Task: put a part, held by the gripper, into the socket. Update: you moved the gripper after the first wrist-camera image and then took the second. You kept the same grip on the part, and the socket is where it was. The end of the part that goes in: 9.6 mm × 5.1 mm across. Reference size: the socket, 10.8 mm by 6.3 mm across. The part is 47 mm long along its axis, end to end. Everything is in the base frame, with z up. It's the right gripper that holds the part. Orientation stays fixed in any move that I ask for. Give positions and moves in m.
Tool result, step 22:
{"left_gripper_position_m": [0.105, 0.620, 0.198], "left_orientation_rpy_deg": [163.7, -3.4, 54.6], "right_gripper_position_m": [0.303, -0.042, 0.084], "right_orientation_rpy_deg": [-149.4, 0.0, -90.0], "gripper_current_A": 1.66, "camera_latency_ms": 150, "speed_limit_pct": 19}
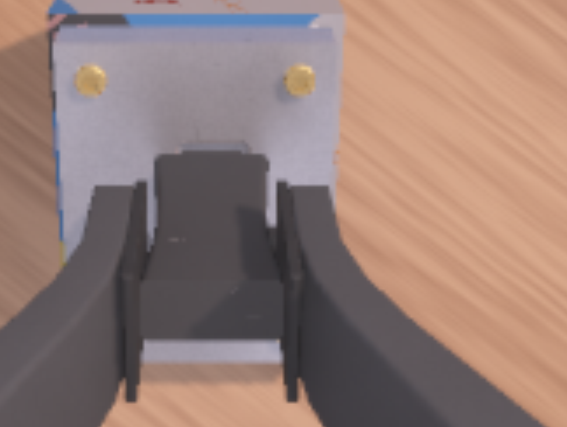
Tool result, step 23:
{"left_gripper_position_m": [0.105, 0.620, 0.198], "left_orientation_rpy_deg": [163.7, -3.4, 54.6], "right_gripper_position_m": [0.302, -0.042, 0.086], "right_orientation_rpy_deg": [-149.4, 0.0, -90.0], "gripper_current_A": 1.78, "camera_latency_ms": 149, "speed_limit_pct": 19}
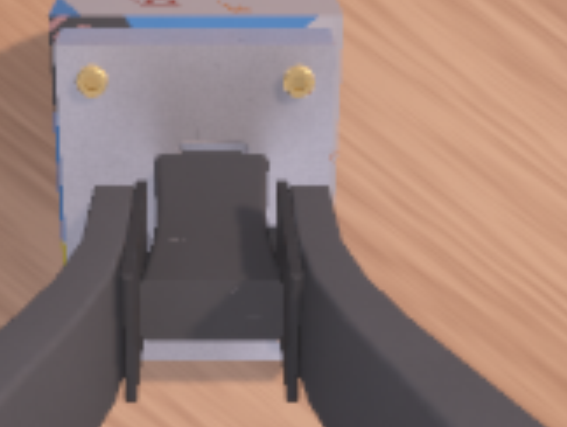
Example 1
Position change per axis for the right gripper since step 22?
[-0.001, 0.000, 0.002]
